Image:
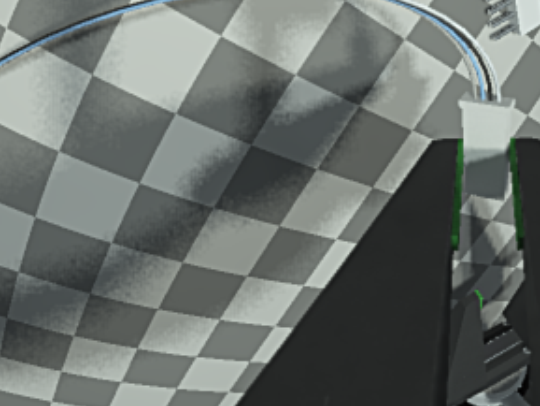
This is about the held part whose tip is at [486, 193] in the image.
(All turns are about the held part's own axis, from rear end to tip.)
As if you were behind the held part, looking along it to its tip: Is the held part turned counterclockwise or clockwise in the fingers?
Clockwise

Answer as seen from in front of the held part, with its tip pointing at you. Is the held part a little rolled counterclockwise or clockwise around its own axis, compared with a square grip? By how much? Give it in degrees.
18° counterclockwise

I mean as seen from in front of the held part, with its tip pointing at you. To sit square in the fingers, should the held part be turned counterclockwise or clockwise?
Clockwise

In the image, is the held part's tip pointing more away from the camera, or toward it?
Away

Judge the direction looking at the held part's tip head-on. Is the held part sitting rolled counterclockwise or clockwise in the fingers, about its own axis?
Counterclockwise
